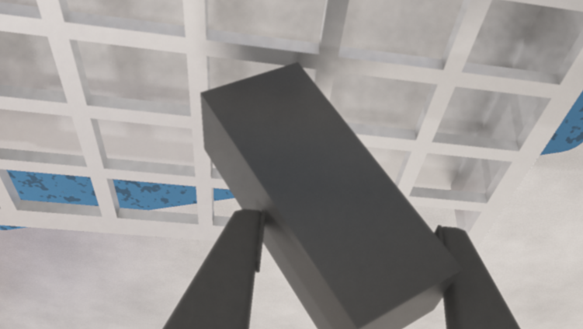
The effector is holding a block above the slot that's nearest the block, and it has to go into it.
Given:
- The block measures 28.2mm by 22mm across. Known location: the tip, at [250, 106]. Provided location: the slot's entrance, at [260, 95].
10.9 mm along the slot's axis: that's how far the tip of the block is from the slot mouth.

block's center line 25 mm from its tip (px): [296, 171]
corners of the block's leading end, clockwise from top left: [200, 92], [297, 61], [291, 117], [204, 148]
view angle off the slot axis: 43°
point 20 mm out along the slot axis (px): [254, 145]
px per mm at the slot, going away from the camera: 2.5
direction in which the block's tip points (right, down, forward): [-0.54, -0.74, 0.40]
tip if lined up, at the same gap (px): [257, 121]
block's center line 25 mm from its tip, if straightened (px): [241, 176]
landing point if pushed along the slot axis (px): [253, 79]
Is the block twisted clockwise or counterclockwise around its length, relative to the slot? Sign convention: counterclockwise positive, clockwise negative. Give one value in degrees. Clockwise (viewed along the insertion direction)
1
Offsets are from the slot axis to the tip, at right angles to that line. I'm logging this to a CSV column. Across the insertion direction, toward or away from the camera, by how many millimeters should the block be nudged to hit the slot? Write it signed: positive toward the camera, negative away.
-5.5
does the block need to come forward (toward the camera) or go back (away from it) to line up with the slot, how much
back, 5.5 mm
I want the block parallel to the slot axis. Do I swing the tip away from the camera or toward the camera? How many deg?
0°
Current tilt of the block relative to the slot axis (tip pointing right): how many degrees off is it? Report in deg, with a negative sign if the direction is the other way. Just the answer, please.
-33
